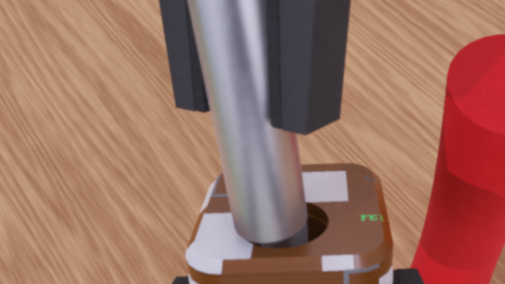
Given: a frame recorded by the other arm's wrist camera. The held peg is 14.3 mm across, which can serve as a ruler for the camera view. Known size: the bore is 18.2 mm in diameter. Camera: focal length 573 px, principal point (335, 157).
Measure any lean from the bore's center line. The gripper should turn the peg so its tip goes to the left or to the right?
So the tip goes to the left.

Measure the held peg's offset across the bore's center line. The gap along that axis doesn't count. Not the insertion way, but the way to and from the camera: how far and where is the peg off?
2.6 mm too close to the camera

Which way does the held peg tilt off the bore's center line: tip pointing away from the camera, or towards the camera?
Away

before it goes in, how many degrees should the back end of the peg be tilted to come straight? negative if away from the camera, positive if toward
-3°
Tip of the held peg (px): (272, 227)
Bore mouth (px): (283, 222)
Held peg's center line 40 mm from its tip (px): (239, 28)
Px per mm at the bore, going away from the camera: 2.6
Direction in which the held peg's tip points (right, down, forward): [0.08, 0.87, 0.49]

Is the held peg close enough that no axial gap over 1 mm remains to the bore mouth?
Yes
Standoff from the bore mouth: 0.6 mm
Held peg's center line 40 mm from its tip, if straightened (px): (254, 23)
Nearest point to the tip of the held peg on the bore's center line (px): (283, 219)
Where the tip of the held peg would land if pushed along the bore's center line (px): (272, 230)
